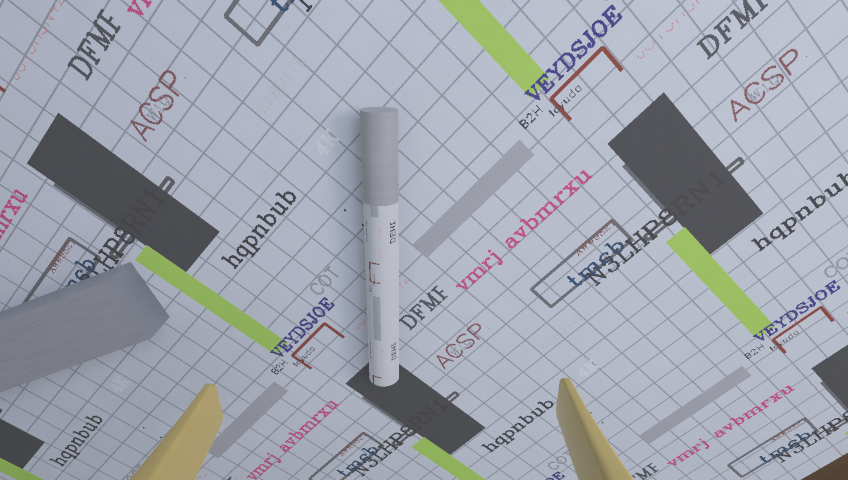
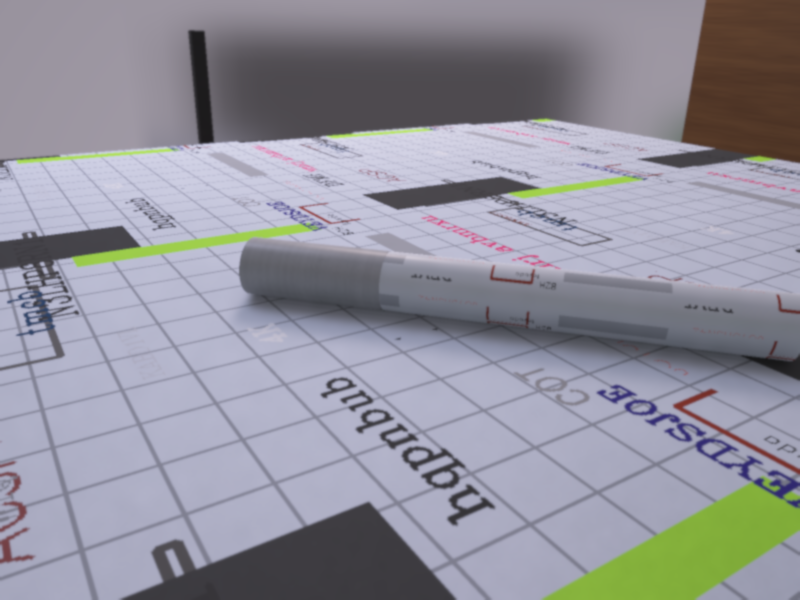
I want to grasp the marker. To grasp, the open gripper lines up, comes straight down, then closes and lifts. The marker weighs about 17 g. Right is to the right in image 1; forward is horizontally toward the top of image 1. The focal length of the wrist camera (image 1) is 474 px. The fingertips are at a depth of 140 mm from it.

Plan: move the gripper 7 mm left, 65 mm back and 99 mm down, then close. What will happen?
It's held firmly, and lifts cleanly.
